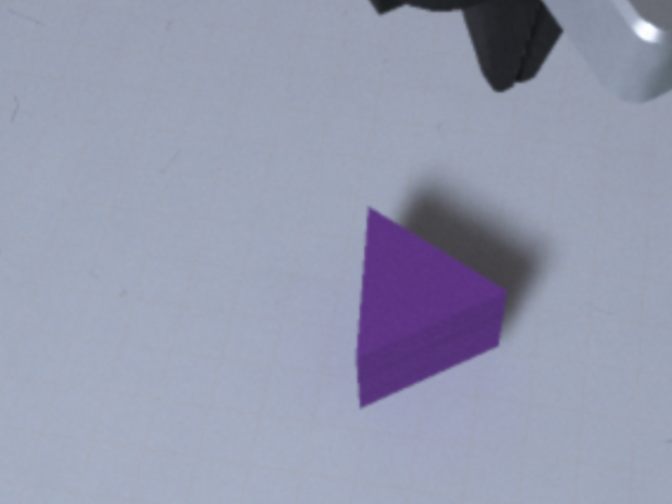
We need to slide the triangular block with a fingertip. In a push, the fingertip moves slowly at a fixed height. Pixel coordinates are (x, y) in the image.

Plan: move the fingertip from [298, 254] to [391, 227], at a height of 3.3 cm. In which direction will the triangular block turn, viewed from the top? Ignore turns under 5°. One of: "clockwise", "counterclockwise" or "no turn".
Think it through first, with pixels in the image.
In the image, it goes mostly right.
The center of mass is at [410, 312]. Projected to the push's height, it's at [410, 298].
The push's line passes above the center of mass.
Pushing right, above the center of mass, turns it clockwise.
Answer: clockwise
